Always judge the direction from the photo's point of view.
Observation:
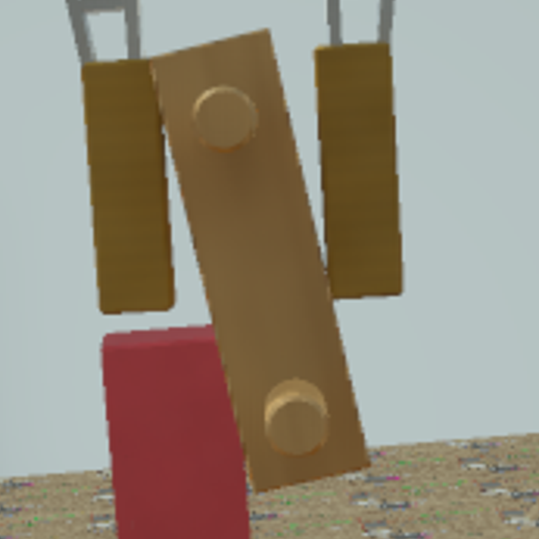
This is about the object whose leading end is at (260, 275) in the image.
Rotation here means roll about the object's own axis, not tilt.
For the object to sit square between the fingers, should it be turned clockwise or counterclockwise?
Clockwise
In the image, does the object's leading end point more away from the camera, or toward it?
Toward
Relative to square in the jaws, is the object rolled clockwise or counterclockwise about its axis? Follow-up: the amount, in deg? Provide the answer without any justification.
10 degrees counterclockwise
